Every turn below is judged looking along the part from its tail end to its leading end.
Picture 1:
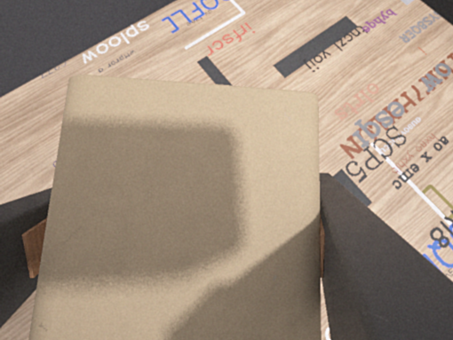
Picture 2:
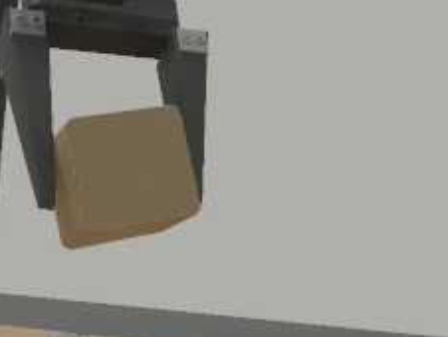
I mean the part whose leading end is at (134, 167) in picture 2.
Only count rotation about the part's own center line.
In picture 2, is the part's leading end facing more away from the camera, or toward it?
Toward
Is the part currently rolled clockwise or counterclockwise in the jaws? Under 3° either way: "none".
Clockwise
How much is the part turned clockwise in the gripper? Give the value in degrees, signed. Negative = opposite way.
12
